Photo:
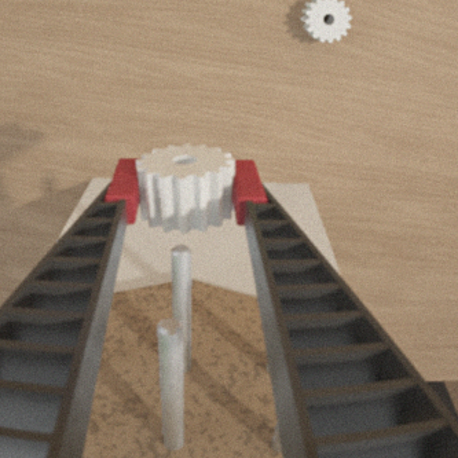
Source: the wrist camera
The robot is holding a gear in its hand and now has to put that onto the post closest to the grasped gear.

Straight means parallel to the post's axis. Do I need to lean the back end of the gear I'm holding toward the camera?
Yes.
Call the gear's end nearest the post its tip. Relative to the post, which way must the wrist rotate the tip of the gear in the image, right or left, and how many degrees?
Left, 2 degrees
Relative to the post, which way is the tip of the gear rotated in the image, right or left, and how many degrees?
Right, 2 degrees
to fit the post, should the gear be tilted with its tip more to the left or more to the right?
left
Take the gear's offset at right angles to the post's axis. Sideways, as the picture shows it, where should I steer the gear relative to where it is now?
Further left
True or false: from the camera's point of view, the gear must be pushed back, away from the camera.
False
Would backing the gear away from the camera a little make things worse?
Yes
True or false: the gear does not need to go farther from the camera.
True
